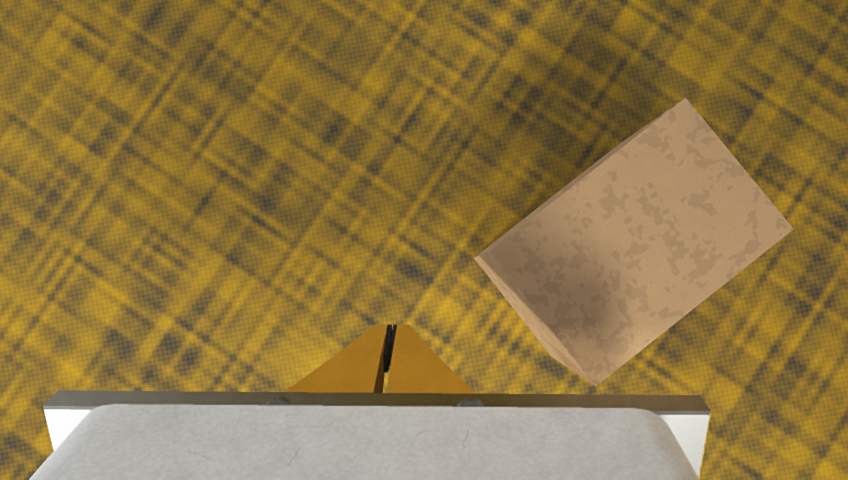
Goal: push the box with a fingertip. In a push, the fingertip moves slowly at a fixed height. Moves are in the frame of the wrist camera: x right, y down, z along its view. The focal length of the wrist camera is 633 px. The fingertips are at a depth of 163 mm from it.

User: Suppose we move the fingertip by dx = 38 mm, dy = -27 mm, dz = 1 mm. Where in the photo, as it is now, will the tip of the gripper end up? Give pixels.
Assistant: (538, 226)

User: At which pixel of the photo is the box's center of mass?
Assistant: (608, 245)

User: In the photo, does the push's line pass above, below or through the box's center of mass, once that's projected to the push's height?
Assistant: Above it

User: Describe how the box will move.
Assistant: It slides, and turns clockwise by about 15° (seen from above).

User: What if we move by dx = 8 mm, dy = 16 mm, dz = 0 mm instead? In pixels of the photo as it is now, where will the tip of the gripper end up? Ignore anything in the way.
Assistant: (422, 392)

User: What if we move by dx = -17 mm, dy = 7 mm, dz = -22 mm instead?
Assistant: (312, 377)

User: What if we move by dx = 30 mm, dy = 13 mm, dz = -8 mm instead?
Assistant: (512, 391)
